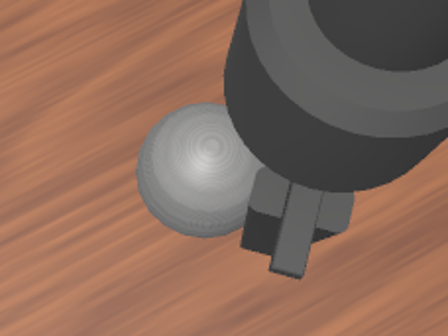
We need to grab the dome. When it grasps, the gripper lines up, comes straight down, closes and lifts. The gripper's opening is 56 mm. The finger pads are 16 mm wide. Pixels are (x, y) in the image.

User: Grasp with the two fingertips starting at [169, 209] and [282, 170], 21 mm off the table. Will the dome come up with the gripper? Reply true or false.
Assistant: false
